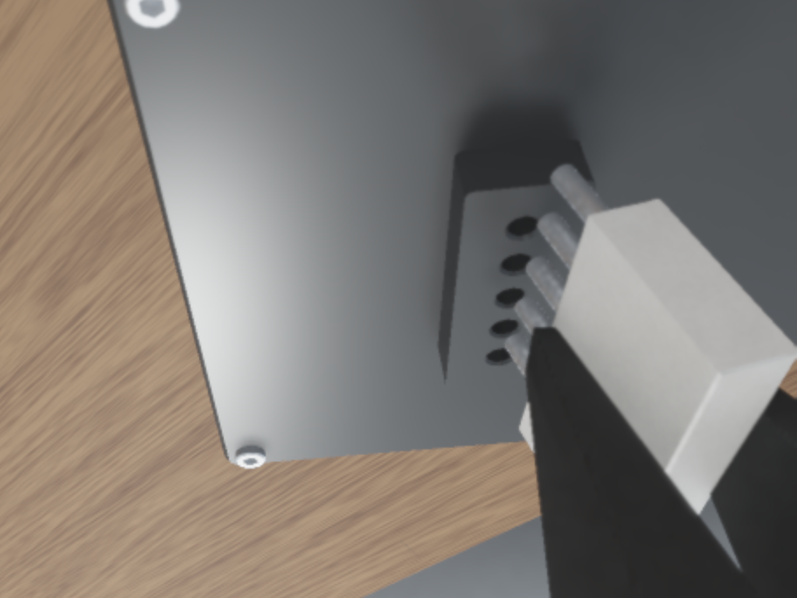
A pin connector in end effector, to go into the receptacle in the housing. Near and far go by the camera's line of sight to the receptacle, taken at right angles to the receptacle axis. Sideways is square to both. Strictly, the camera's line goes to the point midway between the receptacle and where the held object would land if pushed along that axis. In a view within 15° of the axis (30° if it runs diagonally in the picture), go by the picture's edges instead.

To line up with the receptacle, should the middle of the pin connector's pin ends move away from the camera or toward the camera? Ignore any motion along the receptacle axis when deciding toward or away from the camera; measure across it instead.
away

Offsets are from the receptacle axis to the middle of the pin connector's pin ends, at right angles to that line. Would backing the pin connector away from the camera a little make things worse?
No

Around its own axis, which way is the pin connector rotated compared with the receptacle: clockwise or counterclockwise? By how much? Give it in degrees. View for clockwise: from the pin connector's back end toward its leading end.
clockwise, 6°

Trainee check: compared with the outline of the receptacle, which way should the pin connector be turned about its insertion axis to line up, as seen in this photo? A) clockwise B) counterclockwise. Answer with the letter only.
B

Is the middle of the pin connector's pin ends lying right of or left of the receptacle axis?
right

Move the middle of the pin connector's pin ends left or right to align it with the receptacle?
left
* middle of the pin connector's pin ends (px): (536, 264)
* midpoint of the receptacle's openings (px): (511, 298)
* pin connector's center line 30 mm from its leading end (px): (667, 444)
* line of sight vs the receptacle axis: 55°
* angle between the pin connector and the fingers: 21°
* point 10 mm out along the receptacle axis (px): (526, 354)
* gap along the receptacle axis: 4.3 mm
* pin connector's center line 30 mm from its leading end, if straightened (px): (597, 467)
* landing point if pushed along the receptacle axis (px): (529, 240)
